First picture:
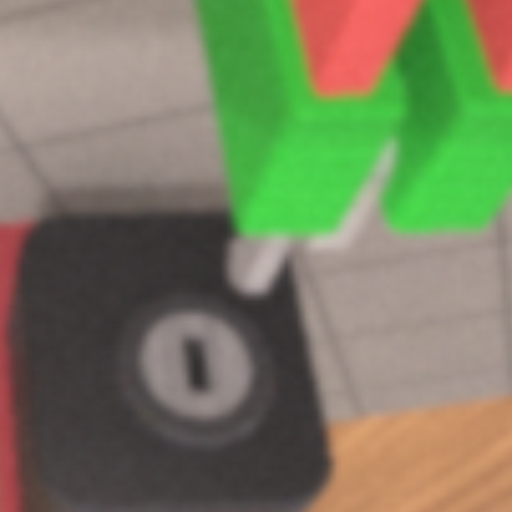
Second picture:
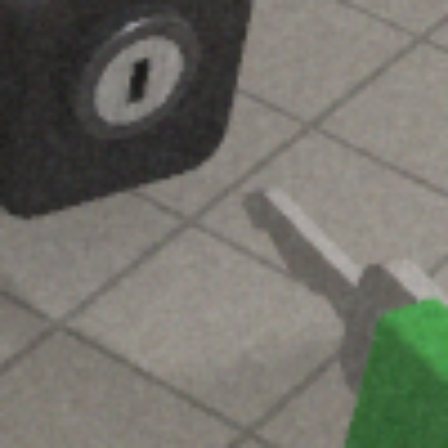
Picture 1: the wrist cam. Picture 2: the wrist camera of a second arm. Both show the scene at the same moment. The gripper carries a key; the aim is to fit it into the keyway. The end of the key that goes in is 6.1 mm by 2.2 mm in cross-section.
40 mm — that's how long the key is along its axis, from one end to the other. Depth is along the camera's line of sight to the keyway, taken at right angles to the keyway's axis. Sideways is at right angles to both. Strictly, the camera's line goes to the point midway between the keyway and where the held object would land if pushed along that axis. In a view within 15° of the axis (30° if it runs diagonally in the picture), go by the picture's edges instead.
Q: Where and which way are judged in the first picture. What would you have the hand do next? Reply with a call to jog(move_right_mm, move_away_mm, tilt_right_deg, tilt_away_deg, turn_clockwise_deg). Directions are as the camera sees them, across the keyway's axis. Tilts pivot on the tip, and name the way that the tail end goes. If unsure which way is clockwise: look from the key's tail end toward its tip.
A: jog(-0.2, 0.0, 0, 0, 0)
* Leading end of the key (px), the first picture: (241, 274)
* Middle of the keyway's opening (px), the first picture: (196, 364)
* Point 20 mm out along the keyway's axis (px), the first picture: (231, 291)
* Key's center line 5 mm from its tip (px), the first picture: (252, 252)
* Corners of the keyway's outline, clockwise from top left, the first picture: (180, 337), (203, 336), (212, 391), (189, 392)
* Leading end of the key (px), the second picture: (251, 196)
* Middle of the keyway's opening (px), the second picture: (138, 80)
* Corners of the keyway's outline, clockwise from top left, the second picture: (133, 61), (151, 56), (143, 100), (125, 105)
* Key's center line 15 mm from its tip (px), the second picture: (327, 273)
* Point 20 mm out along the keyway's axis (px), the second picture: (231, 175)
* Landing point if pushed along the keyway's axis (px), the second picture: (137, 80)
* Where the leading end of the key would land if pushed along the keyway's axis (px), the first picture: (197, 364)
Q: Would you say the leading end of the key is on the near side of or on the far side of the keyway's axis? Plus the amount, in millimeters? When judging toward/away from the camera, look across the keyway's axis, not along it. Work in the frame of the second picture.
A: 0.2 mm to the near side
